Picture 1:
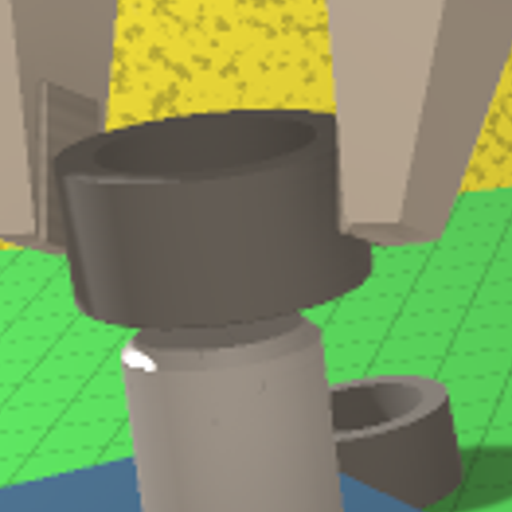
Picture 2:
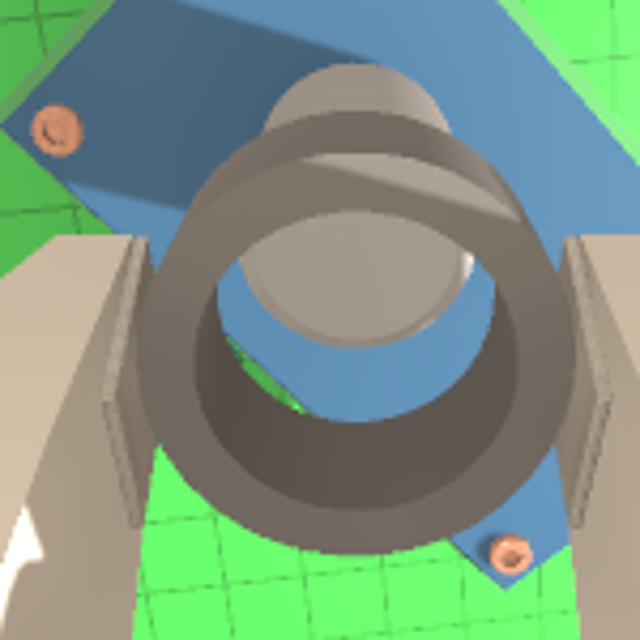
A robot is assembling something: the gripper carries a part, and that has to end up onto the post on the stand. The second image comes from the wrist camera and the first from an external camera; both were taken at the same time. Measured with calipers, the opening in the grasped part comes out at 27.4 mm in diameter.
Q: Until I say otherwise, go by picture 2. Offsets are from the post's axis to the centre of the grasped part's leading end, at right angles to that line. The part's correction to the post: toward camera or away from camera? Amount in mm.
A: Toward camera, 4 mm.
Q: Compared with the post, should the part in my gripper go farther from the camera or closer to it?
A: It should go closer to the camera.
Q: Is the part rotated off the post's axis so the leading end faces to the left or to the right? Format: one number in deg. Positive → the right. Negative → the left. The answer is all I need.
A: 0
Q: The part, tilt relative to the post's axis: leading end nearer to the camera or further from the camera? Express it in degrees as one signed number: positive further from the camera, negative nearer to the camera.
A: 2
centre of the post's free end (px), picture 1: (219, 327)
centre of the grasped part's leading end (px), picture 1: (225, 284)
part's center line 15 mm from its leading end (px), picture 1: (208, 168)
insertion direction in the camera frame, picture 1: [0.06, 0.95, 0.32]
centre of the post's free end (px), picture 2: (356, 245)
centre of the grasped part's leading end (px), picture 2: (355, 297)
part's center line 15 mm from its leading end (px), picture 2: (356, 356)
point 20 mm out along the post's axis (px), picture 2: (356, 323)
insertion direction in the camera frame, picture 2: [0.00, -0.42, 0.91]
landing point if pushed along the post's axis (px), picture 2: (355, 281)
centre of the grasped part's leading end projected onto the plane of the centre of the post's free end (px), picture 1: (230, 319)
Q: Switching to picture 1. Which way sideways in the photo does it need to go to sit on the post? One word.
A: left
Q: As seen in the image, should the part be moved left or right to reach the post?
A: Left
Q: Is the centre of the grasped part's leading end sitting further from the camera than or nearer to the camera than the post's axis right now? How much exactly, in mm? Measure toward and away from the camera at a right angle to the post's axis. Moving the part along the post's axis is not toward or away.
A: further, 4 mm
